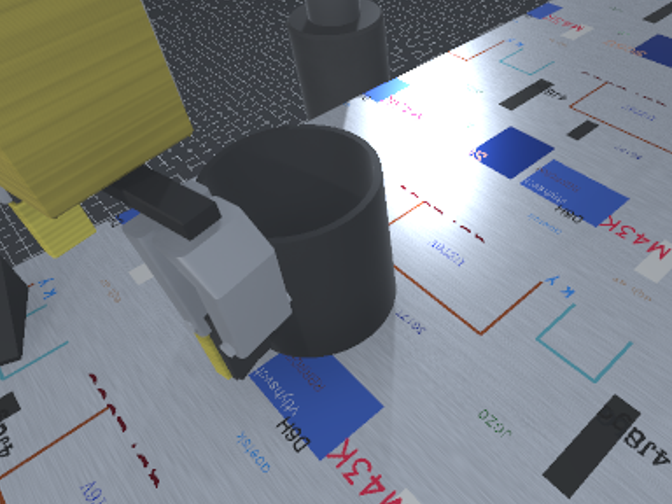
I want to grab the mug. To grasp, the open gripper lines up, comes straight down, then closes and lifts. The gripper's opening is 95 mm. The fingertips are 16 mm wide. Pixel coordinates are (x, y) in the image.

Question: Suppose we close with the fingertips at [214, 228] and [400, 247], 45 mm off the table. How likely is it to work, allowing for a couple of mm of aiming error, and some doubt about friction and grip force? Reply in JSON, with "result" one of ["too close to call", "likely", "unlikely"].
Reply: {"result": "likely"}
